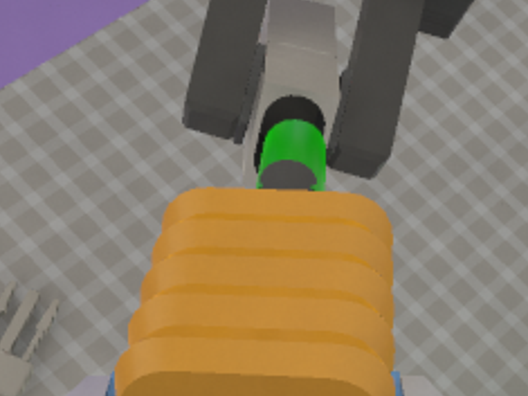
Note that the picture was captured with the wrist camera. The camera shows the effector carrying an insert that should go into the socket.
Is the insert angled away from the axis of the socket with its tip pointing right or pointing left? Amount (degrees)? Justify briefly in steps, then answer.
Tip at (295,166)
50 mm back along its center line: (273,324)
If it were straight, that would be at (293,328)
The difference has a component of 19.5 px left
At about 6.59 px/mm, that's 19.5 / 6.59 = 3.0 mm
Its rear end leans asin(3.0 / 50) = 3° that way, so its tip points right
Final answer: right, 3 deg
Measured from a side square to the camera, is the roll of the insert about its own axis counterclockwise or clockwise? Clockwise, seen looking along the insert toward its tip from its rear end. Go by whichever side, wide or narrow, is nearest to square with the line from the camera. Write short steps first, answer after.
Across its tip, its midline runs from (265,165) to (324,167)
Square to the camera, that would run from (266,162) to (323,171)
So it's rolled about 7° counterclockwise
Final answer: counterclockwise
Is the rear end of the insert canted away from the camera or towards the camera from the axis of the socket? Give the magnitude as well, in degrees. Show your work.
Tip at (295,166)
50 mm back along its center line: (273,324)
If it were straight, that would be at (293,328)
The difference has a component of 2.7 px towards the camera
At about 5.28 px/mm, that's 2.7 / 5.28 = 0.5 mm
Its rear end leans asin(0.5 / 50) = 1° that way, so its tip points away from the camera
Final answer: towards, 1 deg
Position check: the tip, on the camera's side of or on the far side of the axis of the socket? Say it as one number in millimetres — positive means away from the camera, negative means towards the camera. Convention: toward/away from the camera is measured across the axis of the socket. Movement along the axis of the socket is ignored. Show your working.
Tip at (295,166), socket at (288,143)
Gap along the axis ≈ 20.3 mm
Pushed straight in, it lands at (295,118)
Its miss has a component of 25.4 px towards the camera
Scale that way ≈ 4.54 px/mm
Offset = 25.4 / 4.54 = 5.6 mm
Final answer: -5.6
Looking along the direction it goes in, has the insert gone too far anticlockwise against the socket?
Yes
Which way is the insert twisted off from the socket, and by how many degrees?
Counterclockwise, 13°
